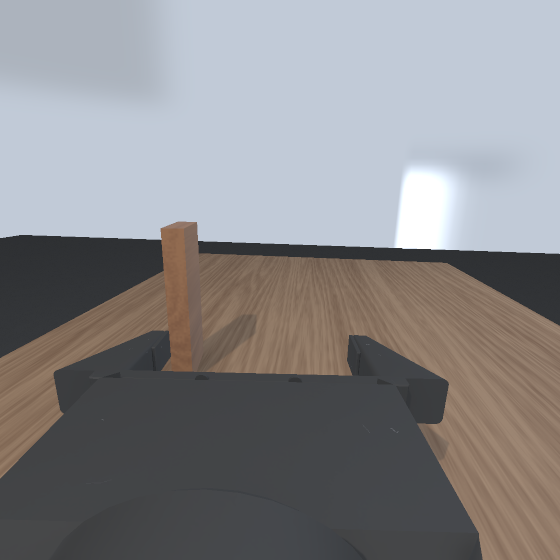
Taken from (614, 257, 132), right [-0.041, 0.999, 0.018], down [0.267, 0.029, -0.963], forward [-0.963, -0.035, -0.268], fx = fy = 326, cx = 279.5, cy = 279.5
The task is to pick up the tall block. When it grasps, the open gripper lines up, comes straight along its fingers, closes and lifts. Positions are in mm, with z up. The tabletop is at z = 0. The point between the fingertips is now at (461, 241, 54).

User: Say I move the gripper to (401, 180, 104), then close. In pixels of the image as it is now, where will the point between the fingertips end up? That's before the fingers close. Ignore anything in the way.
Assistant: (175, 230)

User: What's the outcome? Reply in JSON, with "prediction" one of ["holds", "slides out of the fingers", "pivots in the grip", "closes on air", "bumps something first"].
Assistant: {"prediction": "holds"}

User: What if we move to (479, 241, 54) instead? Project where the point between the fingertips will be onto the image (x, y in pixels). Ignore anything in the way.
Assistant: (254, 364)

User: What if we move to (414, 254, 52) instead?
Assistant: (286, 315)
